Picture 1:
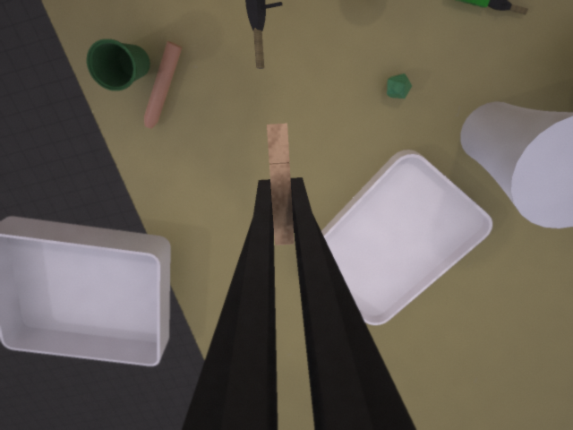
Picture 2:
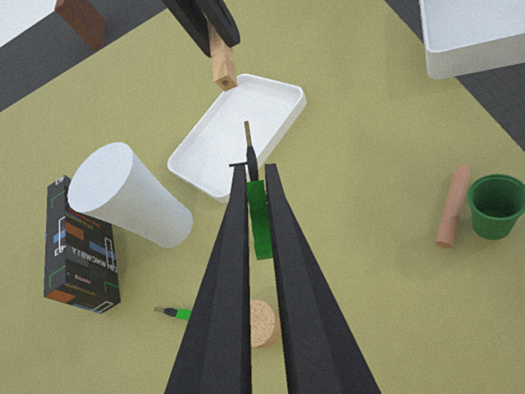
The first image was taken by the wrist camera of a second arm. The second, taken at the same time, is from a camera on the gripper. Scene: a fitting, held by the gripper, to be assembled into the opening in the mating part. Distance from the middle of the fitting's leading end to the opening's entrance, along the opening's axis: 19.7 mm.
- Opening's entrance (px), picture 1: (277, 124)
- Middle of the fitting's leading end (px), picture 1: (260, 68)
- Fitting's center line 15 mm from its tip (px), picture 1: (257, 22)
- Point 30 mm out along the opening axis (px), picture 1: (271, 32)
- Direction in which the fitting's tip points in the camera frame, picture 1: [0.06, 0.97, 0.22]
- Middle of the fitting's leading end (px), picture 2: (246, 123)
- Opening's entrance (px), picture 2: (226, 83)
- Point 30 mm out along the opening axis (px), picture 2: (233, 142)
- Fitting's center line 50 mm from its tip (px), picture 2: (262, 233)
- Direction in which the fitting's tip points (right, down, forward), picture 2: [-0.14, -0.92, 0.37]
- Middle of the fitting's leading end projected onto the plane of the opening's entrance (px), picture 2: (241, 86)
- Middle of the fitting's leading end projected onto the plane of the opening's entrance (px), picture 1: (264, 125)
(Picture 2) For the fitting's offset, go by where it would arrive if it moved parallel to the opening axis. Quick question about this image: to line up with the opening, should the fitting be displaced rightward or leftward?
It should be displaced leftward.
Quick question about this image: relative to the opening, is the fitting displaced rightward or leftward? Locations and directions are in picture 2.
It's displaced rightward.
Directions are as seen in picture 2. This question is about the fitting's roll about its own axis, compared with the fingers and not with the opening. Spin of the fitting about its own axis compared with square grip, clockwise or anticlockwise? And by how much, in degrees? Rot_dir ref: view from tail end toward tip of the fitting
Unclear from this view: probably between 11° clockwise and 29° anticlockwise. A closer look or another angle would help.
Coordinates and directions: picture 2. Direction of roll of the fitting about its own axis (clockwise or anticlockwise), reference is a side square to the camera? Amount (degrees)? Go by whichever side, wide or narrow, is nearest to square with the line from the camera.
Can't tell exactly from this view: somewhere between 9° clockwise and 31° anticlockwise. A closer look or another angle would help.
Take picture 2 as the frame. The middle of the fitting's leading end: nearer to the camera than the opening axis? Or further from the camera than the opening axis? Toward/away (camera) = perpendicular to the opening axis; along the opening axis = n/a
Further
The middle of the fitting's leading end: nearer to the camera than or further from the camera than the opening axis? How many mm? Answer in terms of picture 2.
Further, 3.0 mm
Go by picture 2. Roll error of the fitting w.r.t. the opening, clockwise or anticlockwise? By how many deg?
Can't tell exactly from this view: probably between 48° clockwise and 9° clockwise. A closer look or another angle would help.
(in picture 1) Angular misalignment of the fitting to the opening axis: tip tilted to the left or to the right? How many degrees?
0°
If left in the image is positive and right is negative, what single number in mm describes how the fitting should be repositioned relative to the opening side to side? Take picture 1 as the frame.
-4.6 mm
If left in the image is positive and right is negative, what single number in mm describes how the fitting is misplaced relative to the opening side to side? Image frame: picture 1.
+4.6 mm
